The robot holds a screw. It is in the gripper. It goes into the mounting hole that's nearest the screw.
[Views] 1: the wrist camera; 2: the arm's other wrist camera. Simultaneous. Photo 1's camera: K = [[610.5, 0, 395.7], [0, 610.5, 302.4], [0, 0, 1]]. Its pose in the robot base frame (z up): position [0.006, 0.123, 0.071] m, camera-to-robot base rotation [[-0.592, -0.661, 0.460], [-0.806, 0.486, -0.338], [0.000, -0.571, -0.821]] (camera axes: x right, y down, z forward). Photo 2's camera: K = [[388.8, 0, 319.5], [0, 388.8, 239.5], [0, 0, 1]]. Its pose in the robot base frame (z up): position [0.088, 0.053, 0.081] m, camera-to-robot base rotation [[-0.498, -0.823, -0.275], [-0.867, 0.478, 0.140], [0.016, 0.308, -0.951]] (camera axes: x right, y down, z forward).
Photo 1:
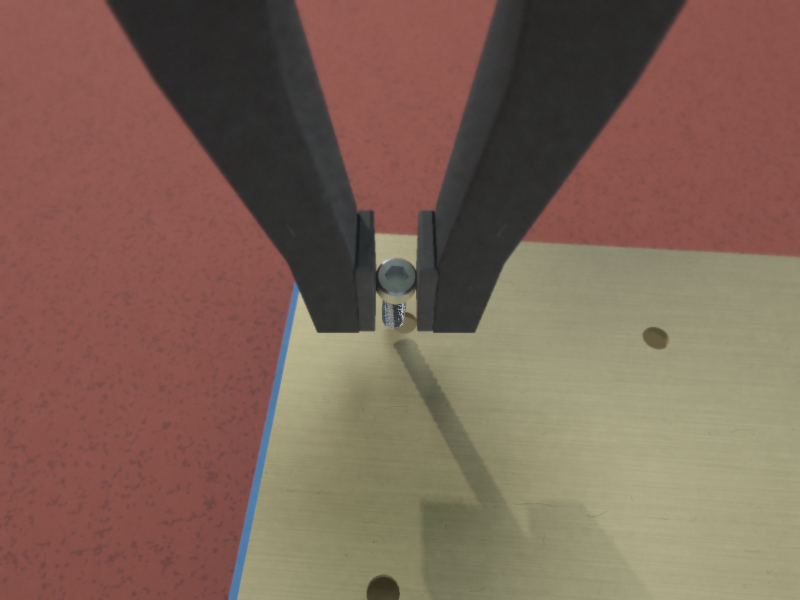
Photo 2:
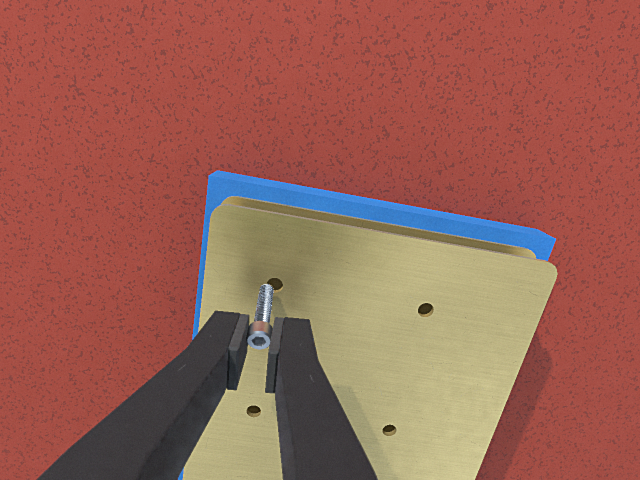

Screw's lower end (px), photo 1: (392, 318)
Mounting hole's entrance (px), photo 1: (404, 322)
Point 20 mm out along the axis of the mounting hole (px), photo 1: (405, 251)
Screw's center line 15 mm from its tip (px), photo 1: (395, 286)
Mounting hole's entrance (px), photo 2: (274, 285)
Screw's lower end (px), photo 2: (266, 289)
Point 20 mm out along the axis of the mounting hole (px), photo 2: (266, 321)
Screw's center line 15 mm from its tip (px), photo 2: (260, 328)
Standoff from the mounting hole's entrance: 2 mm
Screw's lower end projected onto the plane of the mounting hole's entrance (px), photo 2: (267, 286)
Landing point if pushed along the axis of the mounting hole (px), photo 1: (393, 324)
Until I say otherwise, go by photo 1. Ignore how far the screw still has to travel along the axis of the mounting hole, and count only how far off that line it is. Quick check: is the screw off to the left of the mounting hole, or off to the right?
It's off to the left.
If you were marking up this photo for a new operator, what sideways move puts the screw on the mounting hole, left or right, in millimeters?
Right, 2 mm
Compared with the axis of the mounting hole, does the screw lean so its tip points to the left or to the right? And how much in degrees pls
Left, 2°
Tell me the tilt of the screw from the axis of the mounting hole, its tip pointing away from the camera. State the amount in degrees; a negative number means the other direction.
14
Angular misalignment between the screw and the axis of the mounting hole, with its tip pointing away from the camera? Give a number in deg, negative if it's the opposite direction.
14
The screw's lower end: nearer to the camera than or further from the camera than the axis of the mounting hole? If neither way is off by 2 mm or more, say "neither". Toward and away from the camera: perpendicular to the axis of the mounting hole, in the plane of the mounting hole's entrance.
neither
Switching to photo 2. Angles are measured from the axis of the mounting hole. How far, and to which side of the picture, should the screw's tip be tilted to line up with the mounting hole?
4° to the right
